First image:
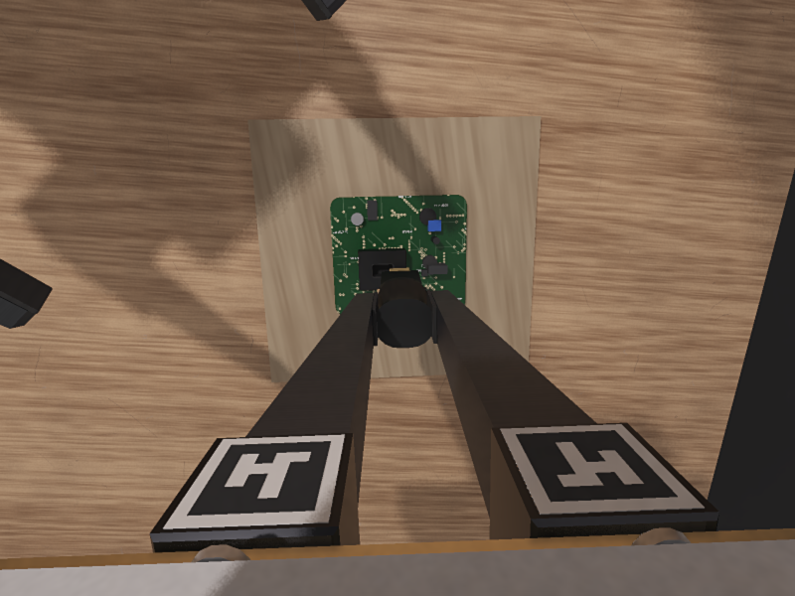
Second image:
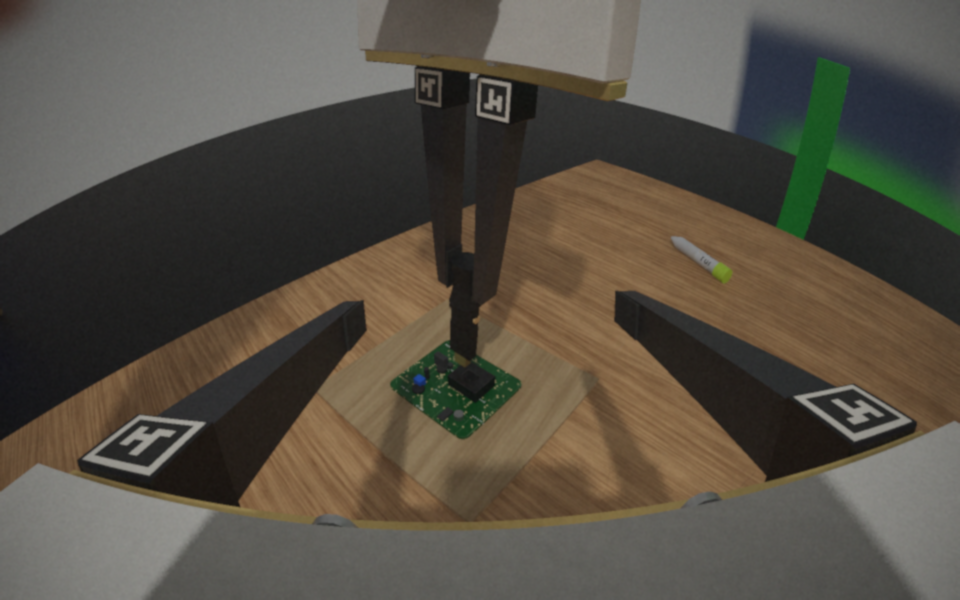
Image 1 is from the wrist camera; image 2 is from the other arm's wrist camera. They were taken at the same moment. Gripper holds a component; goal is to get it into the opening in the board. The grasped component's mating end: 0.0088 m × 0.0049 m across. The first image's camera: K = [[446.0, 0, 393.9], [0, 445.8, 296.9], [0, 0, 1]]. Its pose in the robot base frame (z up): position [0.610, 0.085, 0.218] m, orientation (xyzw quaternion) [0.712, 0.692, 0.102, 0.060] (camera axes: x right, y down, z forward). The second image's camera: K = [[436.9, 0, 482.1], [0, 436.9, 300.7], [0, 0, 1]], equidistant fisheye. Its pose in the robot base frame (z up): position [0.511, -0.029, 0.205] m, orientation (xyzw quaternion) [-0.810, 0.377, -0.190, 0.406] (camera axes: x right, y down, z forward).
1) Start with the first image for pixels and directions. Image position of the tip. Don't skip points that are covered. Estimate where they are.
(399, 273)
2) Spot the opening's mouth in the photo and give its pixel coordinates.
(382, 270)
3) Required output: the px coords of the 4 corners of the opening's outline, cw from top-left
(372, 265), (392, 264), (393, 276), (372, 277)
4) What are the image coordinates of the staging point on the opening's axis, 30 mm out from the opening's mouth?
(385, 283)
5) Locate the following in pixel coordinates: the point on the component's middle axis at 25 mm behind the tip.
(400, 286)
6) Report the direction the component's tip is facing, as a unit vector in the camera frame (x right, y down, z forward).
[-0.01, -0.26, 0.96]
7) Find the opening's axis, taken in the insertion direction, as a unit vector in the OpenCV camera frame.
[-0.06, -0.23, 0.97]
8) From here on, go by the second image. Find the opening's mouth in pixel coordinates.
(471, 375)
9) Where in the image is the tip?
(462, 362)
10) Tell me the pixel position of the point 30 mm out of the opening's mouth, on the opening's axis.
(470, 337)
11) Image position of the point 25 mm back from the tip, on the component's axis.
(463, 330)
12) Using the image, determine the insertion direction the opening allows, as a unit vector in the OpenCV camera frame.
[0.00, 0.80, 0.60]
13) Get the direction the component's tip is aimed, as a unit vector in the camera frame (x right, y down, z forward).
[-0.07, 0.80, 0.60]
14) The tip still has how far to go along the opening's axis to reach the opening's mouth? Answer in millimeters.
6 mm
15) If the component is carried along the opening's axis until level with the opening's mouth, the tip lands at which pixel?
(462, 369)
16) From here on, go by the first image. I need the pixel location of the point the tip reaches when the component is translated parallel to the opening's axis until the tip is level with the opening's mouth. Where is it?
(398, 271)
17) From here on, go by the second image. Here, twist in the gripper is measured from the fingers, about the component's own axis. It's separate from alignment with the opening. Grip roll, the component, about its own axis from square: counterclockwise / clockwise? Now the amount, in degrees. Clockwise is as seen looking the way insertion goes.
0.0°
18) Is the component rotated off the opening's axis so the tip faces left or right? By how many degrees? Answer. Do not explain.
3.7° left
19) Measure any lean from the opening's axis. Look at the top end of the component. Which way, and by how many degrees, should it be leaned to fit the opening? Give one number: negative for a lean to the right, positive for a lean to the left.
+3.7°
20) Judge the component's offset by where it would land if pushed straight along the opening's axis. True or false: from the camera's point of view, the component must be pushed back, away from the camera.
False
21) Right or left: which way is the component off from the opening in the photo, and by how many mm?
Left, 5 mm
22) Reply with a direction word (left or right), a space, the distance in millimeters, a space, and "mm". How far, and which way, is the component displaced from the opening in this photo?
left 5 mm
